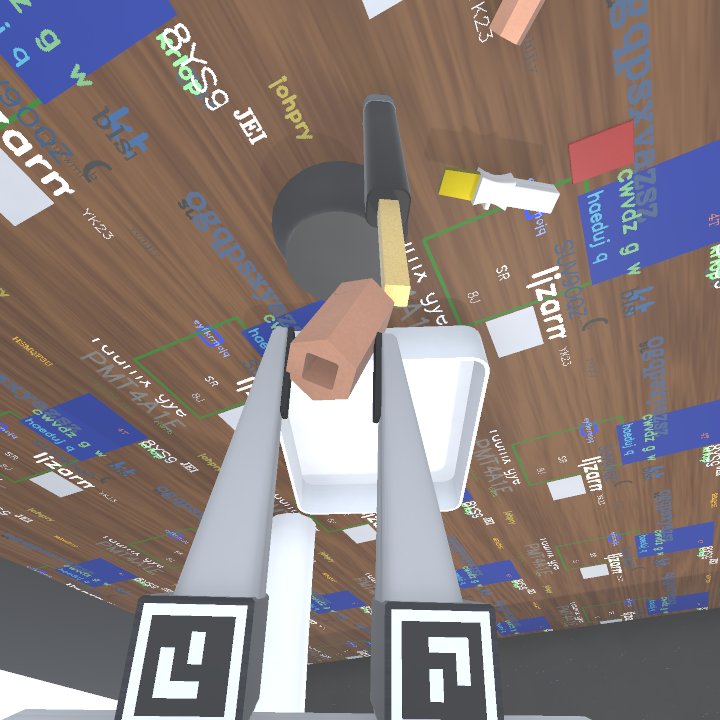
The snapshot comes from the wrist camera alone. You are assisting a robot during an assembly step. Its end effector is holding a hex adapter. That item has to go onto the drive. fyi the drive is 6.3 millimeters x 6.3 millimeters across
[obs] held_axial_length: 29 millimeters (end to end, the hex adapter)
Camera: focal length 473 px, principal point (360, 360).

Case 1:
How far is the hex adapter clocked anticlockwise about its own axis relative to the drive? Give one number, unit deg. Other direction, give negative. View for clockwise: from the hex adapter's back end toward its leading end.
-7.6
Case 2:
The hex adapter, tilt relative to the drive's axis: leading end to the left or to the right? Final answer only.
right
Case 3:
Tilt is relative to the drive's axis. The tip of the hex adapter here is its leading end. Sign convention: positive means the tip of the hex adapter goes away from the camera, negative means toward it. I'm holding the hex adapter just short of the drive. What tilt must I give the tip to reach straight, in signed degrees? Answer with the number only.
-11.6
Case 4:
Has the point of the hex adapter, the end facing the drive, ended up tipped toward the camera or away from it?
Away from it
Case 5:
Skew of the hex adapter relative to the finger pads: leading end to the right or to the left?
right
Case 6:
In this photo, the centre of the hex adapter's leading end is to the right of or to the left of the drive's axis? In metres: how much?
0.0079 m left
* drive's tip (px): (396, 295)
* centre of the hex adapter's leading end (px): (364, 305)
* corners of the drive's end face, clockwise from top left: (385, 284), (410, 286), (407, 306), (382, 305)
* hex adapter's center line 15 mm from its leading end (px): (344, 335)
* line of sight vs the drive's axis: 36.4 deg
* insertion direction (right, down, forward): [0.00, -0.69, 0.72]
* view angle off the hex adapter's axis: 31.7 deg
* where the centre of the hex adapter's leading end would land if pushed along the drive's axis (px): (364, 296)
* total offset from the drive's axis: 0.0079 m
